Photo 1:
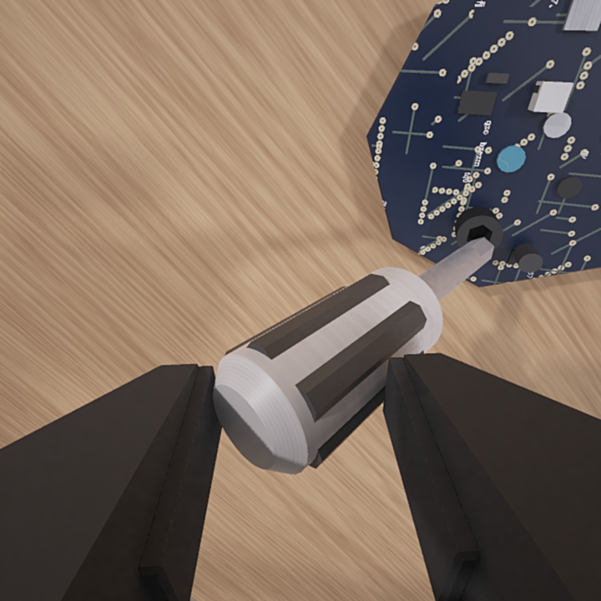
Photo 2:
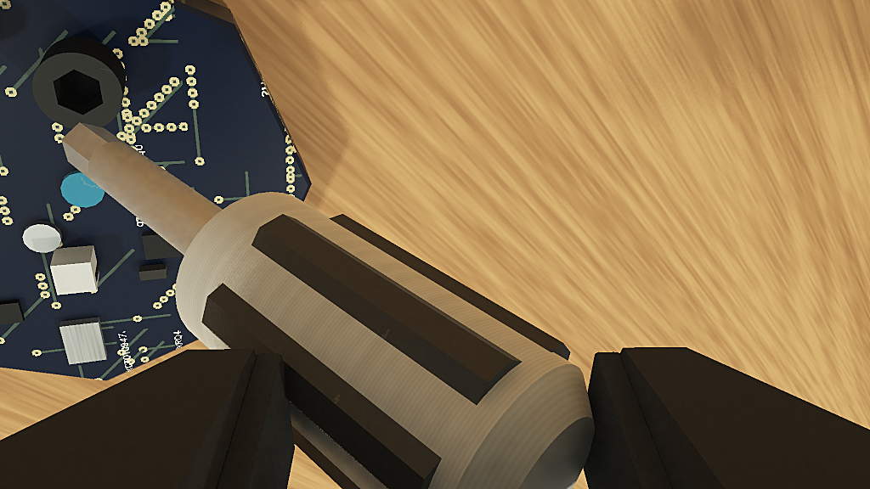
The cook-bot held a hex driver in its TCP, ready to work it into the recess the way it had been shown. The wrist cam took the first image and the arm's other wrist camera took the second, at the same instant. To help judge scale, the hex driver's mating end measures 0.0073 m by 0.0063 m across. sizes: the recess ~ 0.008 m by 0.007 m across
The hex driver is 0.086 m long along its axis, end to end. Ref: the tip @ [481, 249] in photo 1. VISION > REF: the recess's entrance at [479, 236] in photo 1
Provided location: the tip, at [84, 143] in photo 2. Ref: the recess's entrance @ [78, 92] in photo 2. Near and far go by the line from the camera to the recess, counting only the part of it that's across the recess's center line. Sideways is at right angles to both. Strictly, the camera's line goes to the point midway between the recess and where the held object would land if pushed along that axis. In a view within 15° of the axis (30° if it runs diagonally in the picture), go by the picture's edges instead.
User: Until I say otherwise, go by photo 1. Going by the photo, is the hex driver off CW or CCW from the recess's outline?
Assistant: It's off 4° CCW.
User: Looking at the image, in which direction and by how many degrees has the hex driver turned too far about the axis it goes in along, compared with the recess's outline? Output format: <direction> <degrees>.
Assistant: counterclockwise 4
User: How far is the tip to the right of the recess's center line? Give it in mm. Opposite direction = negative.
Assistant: -0.6
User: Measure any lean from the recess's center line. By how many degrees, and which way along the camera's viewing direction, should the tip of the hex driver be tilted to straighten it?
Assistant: 15° toward the camera
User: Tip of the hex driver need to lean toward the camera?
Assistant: Yes
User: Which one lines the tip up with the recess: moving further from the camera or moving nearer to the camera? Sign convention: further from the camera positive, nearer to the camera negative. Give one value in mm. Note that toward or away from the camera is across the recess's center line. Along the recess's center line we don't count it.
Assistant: +3.1
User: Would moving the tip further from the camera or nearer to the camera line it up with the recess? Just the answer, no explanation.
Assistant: Further
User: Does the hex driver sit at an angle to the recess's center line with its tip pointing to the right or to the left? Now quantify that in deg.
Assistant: Right, 24°
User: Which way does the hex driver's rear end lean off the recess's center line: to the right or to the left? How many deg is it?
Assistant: Left, 24°
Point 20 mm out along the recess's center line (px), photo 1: [488, 262]
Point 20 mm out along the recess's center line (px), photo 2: [63, 138]
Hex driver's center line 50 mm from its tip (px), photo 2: [278, 287]
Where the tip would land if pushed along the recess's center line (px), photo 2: [94, 105]
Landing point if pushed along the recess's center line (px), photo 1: [474, 228]
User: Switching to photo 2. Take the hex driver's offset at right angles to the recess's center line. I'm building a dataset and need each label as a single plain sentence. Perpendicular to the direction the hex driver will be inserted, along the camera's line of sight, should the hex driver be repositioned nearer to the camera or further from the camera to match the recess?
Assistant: It should be repositioned nearer to the camera.
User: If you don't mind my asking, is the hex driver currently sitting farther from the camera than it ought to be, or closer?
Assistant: farther
